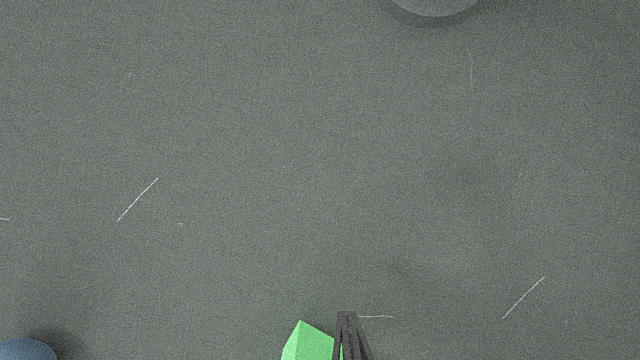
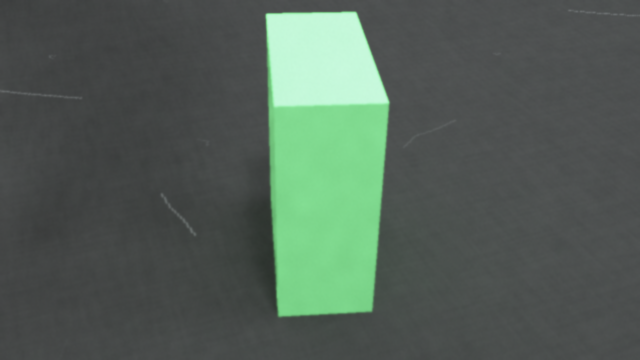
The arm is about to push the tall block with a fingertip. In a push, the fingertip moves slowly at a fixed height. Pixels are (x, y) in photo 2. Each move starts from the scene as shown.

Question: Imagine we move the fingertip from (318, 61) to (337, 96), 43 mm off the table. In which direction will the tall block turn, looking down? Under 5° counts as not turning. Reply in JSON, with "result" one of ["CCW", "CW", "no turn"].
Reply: {"result": "CW"}

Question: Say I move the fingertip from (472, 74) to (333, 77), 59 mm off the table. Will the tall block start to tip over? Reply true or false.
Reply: true

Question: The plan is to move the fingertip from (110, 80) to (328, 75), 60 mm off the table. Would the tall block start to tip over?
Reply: Yes

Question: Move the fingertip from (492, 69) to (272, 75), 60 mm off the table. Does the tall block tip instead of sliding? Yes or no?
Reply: Yes

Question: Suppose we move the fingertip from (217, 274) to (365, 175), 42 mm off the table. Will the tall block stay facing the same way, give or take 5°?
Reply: No.

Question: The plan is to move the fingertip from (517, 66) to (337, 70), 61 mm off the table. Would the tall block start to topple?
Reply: Yes.

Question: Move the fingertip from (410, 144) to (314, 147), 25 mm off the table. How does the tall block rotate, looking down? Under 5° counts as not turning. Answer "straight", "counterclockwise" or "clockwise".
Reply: counterclockwise

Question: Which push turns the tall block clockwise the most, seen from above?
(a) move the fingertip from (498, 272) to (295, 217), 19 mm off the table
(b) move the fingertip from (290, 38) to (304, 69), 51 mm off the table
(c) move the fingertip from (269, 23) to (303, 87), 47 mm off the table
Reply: (a)
